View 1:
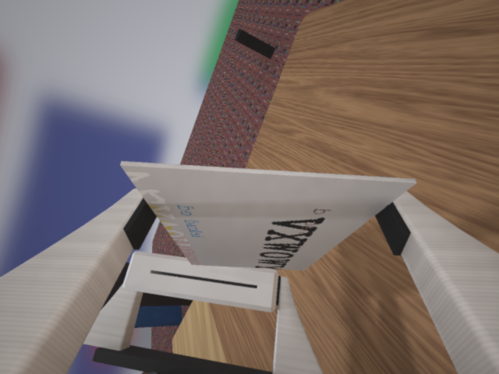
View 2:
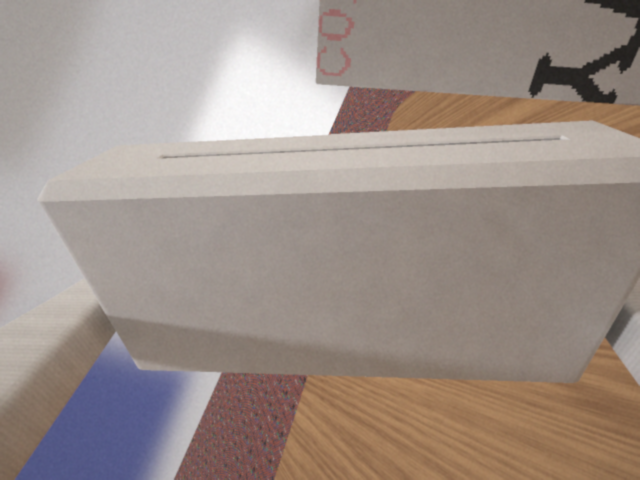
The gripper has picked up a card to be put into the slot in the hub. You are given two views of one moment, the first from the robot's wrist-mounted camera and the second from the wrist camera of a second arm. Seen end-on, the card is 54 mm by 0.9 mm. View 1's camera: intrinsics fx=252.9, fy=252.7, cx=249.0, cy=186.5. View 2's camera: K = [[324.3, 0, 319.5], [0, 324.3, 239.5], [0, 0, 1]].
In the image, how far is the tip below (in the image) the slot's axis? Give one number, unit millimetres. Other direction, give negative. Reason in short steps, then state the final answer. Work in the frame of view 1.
Tip at (248, 266), slot at (202, 279)
Gap along the axis ≈ 3.8 mm
Pushed straight in, it lands at (248, 267)
Its miss has a component of 10.8 px toward the top of the picture
Scale that way ≈ 2.14 px/mm
Offset = 10.8 / 2.14 = 5.0 mm
Answer: -5.0
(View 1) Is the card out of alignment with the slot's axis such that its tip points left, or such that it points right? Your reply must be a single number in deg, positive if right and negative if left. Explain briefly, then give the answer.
Tip at (248, 266)
50 mm back along its center line: (256, 234)
If it were straight, that would be at (233, 245)
The difference has a component of 22.5 px right
At about 3.28 px/mm, that's 22.5 / 3.28 = 6.9 mm
Its rear end leans asin(6.9 / 50) = 8° that way, so its tip points left
Answer: -8
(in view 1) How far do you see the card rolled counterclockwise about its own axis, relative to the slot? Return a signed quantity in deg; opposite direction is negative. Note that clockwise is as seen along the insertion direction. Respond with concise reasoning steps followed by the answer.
Across its tip, its midline runs from (194, 264) to (301, 269)
Matched to the slot, that would run from (195, 258) to (301, 275)
So it's rolled about 6° counterclockwise
Answer: +6
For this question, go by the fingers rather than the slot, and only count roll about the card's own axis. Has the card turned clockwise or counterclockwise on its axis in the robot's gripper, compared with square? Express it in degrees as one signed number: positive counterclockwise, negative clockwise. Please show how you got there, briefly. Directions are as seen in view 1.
Across its tip, its midline runs from (194, 264) to (301, 269)
Square in the fingers, that would run from (194, 263) to (301, 269)
So it's rolled about 0°
Answer: 0
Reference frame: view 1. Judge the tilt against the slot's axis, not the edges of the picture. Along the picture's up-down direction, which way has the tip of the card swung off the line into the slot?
Downward
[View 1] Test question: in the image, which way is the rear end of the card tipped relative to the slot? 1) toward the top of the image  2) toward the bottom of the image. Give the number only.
1
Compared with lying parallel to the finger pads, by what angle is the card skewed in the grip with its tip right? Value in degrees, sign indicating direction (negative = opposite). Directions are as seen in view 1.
-8
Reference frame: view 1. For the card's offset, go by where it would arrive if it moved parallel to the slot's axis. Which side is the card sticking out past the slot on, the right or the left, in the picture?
right
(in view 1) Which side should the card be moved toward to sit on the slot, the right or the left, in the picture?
left
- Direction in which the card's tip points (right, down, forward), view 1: [-0.05, 0.48, 0.88]
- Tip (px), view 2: (503, 96)
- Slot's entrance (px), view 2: (348, 147)
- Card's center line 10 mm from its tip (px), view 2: (528, 12)
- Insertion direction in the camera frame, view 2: [0.07, 0.84, 0.54]
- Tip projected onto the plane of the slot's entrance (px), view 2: (497, 123)
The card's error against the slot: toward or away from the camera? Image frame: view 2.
Away
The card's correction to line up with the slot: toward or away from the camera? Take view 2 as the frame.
Toward
